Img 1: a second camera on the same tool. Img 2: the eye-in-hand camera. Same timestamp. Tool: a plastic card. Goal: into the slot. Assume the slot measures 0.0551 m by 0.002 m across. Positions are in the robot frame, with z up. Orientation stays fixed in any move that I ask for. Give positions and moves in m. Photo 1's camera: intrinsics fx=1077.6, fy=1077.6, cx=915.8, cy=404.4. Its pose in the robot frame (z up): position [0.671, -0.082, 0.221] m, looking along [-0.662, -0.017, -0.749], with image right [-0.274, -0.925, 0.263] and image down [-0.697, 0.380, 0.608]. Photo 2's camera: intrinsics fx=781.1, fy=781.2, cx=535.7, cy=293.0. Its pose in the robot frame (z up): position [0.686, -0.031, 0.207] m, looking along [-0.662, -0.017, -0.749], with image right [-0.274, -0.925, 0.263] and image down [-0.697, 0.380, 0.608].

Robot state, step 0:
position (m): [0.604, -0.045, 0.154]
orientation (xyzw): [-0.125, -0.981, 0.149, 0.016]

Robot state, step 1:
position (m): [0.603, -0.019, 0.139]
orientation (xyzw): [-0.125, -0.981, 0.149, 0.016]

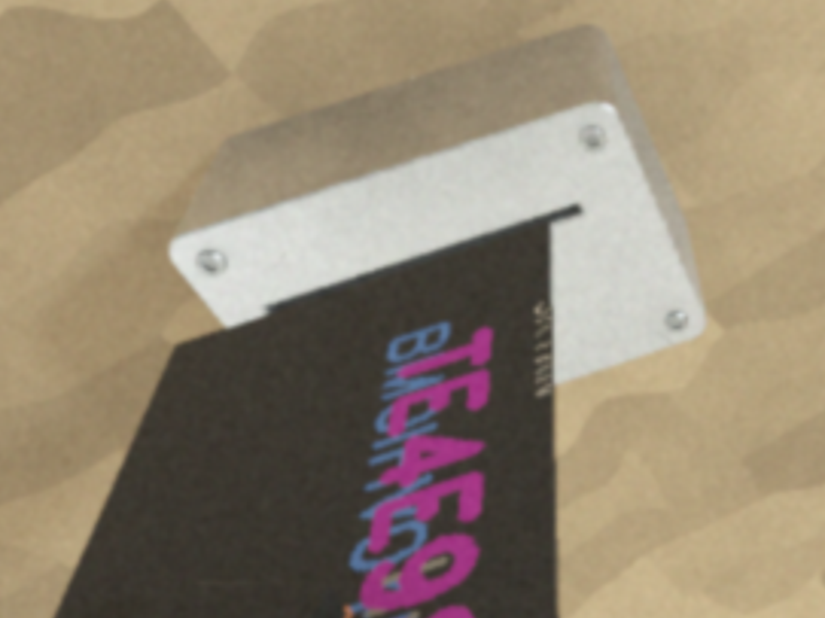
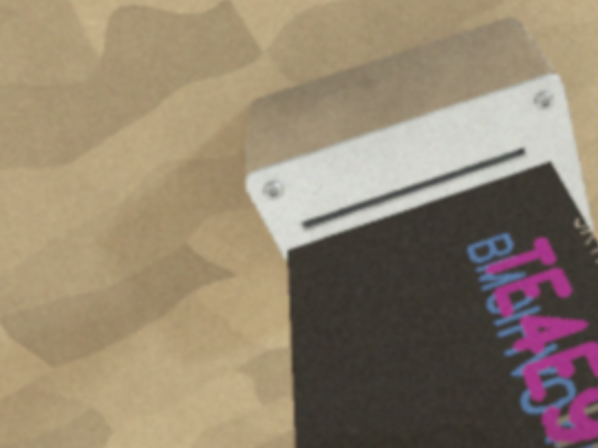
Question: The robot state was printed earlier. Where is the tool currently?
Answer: [0.603, -0.019, 0.139]
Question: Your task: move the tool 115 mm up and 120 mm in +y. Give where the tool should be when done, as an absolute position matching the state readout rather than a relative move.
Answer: [0.603, 0.101, 0.254]
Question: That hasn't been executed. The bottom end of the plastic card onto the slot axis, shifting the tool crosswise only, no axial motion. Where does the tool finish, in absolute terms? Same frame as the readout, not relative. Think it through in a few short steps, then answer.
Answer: Now at [0.603, -0.019, 0.139]
Move by [-0.014, 0.002, 0.000]
x: 0.603 - 0.014 = 0.589
y: -0.019 + 0.002 = -0.017
z: 0.139 + 0.000 = 0.139
Final answer: [0.589, -0.017, 0.139]
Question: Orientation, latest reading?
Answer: [-0.125, -0.981, 0.149, 0.016]
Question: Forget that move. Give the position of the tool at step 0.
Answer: [0.604, -0.045, 0.154]
